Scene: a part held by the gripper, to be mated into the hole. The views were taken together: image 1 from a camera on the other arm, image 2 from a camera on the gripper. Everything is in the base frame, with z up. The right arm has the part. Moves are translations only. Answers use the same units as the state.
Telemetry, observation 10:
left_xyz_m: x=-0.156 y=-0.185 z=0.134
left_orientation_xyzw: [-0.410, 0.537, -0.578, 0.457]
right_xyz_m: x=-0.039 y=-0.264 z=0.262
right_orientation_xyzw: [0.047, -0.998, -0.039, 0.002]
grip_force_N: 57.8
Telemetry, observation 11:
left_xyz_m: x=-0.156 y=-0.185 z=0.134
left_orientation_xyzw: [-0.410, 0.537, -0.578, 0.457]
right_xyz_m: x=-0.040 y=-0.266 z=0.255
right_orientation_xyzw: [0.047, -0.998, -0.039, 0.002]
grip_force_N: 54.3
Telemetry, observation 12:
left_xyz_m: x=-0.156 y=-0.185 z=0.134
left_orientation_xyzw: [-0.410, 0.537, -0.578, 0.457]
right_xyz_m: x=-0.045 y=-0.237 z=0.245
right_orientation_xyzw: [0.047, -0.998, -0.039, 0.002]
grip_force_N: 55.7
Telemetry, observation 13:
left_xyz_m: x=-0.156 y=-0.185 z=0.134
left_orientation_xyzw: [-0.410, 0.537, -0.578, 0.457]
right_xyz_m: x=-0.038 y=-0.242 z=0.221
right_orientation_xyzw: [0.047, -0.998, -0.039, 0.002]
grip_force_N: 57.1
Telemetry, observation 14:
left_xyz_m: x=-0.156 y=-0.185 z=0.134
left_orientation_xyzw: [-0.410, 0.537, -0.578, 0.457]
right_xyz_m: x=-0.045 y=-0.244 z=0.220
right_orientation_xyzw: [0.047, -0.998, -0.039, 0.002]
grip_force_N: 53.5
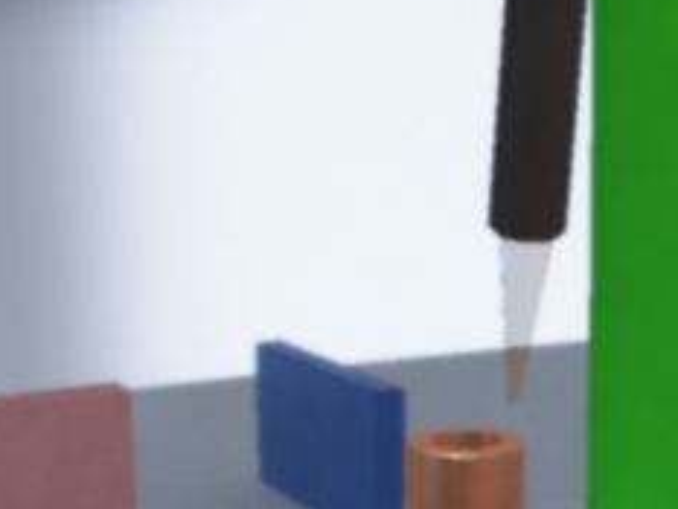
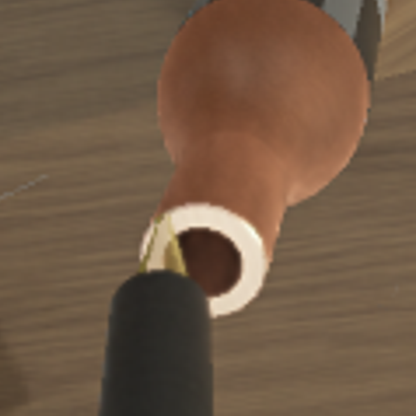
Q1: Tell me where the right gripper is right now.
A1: x=-0.045 y=-0.244 z=0.220
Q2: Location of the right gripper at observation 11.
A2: x=-0.040 y=-0.266 z=0.255
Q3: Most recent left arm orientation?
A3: [-0.410, 0.537, -0.578, 0.457]
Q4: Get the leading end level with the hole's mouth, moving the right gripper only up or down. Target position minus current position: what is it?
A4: x=0.000 y=0.000 z=-0.004
